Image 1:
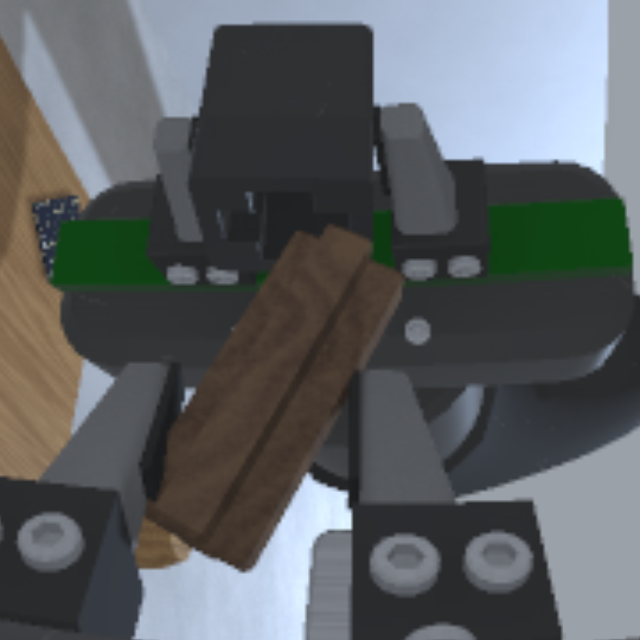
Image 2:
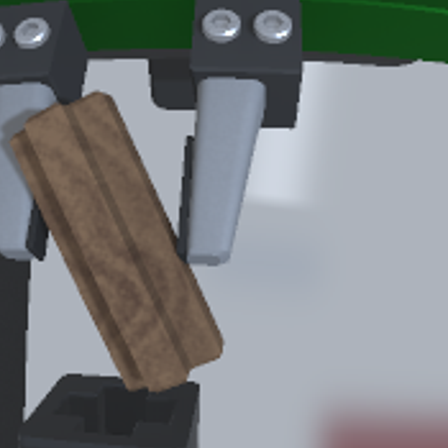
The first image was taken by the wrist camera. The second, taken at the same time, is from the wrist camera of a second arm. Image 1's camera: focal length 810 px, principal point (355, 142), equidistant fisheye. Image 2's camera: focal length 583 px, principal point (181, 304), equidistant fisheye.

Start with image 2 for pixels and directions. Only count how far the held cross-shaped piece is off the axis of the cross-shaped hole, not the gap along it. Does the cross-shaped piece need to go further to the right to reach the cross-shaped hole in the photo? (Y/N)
N
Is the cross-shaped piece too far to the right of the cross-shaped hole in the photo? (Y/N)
Y
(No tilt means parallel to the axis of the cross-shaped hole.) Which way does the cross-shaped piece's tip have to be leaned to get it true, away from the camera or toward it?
Away
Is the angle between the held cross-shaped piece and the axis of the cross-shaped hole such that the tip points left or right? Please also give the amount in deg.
Right, 25 degrees
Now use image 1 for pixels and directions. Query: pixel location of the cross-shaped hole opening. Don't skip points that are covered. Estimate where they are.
(285, 229)
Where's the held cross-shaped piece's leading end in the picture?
(352, 260)
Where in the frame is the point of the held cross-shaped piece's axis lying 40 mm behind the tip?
(200, 518)
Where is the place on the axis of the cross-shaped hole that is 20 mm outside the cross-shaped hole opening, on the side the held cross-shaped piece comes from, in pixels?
(276, 359)
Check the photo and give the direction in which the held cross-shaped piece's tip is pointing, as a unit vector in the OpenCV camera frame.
[0.44, -0.70, 0.57]
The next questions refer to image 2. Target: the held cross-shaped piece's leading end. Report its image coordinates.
(178, 369)
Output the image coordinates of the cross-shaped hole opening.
(116, 406)
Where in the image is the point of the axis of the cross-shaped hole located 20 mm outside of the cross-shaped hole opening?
(113, 282)
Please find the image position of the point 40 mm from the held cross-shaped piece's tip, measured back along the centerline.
(67, 132)
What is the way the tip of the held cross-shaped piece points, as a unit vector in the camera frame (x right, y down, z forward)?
[0.41, 0.89, 0.18]
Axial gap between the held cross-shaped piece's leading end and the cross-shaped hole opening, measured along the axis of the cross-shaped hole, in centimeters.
0.61 cm
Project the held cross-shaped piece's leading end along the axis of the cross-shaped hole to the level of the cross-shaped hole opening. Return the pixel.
(177, 405)
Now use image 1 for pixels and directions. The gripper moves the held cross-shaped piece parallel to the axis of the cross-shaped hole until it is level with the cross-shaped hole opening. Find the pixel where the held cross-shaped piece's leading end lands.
(352, 222)
